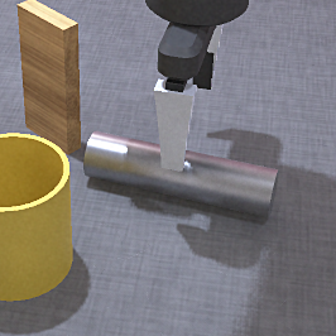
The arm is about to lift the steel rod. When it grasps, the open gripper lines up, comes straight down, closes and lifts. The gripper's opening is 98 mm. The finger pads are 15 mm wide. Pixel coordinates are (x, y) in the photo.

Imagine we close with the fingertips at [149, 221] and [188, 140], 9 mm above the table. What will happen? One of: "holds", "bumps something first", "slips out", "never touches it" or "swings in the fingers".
holds
